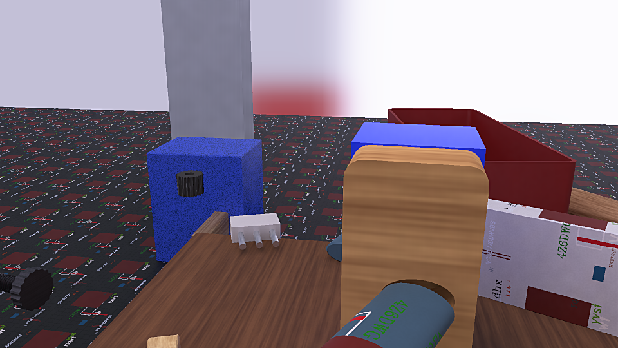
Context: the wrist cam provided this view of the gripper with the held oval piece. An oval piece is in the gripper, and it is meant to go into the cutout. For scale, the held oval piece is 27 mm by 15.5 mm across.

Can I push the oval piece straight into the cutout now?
No. Tilt the oval piece's tail end 21° right and 2° to the far side, pivoting on its leading end. Move the oval piece 3.8 mm to the far side. Then slide it straight in.
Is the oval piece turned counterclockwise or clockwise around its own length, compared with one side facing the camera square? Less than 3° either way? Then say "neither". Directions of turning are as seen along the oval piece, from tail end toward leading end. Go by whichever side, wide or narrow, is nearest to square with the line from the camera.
counterclockwise
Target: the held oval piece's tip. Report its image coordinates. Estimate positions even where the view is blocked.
(418, 303)
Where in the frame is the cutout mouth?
(417, 298)
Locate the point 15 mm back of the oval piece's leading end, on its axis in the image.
(401, 323)
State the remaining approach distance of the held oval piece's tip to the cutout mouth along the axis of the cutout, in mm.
10.1 mm
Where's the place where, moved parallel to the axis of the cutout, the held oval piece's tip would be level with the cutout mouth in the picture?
(418, 289)
